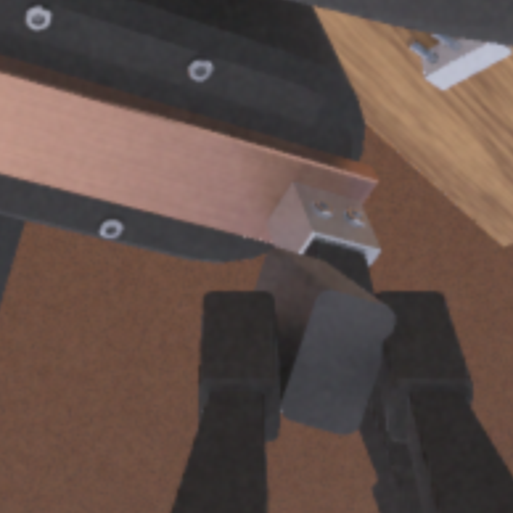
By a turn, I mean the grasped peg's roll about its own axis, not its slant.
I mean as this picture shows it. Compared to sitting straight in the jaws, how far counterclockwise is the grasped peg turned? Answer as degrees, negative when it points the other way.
-18

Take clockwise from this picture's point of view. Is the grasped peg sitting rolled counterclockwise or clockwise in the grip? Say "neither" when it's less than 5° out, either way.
Clockwise
